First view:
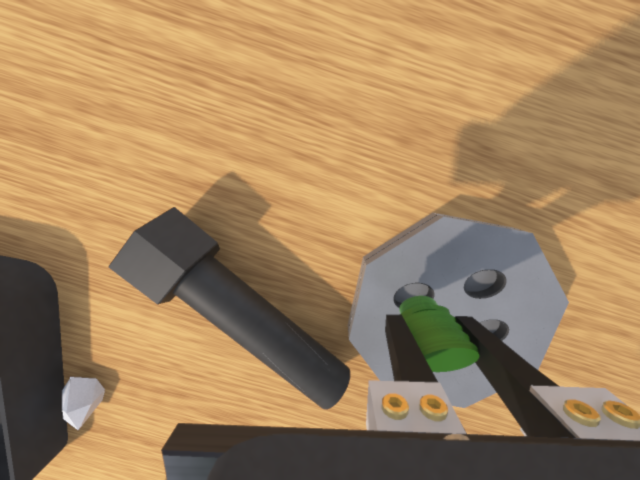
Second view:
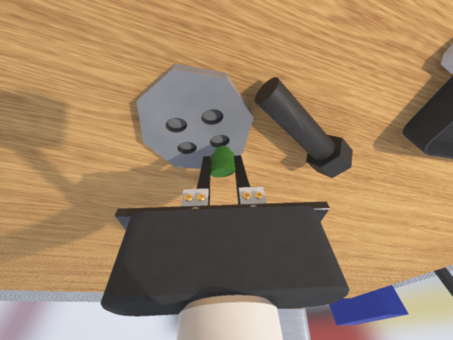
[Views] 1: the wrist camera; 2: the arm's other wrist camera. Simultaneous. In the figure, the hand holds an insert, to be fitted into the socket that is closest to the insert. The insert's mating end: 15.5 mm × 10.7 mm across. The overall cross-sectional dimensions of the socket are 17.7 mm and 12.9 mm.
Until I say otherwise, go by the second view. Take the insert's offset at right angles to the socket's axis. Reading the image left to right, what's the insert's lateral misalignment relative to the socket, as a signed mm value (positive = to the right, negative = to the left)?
+2.2 mm

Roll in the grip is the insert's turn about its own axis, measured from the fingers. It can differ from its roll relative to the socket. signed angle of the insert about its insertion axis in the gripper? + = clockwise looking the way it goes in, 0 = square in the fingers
-11.1°

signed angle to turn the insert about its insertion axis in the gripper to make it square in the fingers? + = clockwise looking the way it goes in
+11.1°

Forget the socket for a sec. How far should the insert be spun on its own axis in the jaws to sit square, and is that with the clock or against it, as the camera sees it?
11.1 degrees with the clock

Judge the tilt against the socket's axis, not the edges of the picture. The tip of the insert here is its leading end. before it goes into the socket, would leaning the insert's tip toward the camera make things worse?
no

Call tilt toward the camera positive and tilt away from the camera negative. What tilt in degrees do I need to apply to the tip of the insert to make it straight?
+5.5°

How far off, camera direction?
1.5 mm too far from the camera.
